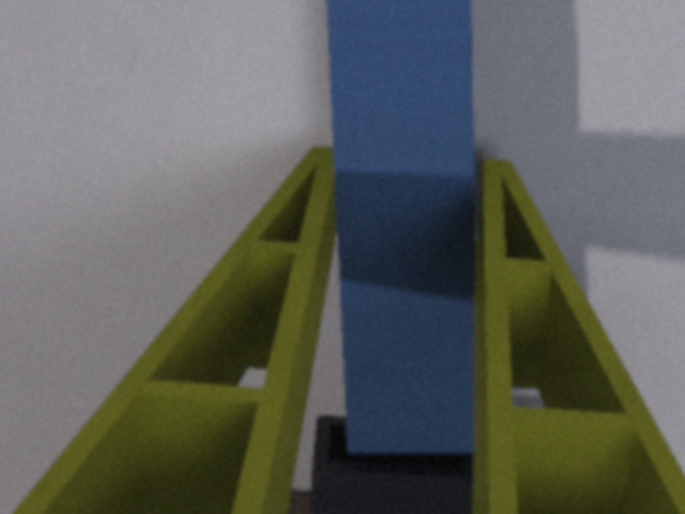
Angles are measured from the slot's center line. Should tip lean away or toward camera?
away
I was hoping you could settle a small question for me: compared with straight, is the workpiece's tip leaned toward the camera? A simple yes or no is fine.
Yes
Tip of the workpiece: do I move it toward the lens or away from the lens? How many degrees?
Away from the lens, 3°
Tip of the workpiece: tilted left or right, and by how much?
Right by 5°
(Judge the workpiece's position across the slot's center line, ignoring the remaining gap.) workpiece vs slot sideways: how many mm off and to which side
2.2 mm, right
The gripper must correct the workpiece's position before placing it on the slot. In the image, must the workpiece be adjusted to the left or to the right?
To the left
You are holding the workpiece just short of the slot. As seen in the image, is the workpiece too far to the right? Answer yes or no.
Yes
